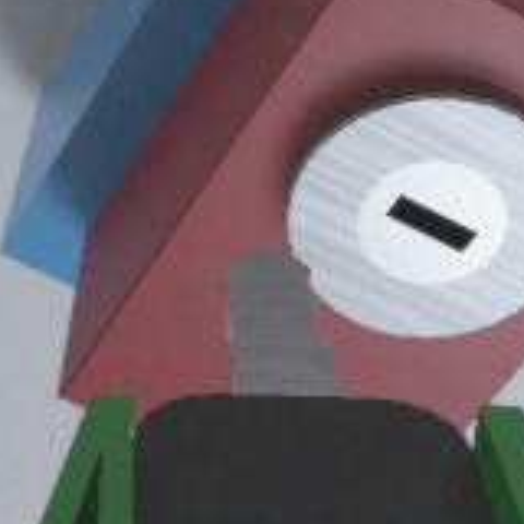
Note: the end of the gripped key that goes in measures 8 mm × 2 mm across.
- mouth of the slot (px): [431, 223]
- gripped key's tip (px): [271, 259]
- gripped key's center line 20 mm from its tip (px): [292, 405]
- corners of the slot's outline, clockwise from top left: [400, 193], [478, 232], [462, 253], [384, 214]
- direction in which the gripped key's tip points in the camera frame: [-0.02, -0.40, 0.92]
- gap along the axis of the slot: 17 mm
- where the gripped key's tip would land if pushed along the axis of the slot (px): [269, 153]

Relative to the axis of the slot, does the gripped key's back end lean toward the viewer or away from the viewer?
toward

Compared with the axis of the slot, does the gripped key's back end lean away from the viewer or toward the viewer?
toward

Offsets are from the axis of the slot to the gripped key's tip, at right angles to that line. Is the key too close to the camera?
Yes.

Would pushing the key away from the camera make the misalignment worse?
No

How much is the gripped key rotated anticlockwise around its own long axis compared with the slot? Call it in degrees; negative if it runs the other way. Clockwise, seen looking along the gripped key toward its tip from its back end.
26

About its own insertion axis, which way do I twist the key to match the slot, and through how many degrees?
Clockwise, through 26 degrees.

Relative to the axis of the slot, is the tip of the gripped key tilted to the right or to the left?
left

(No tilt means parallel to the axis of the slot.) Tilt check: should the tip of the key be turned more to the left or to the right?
right
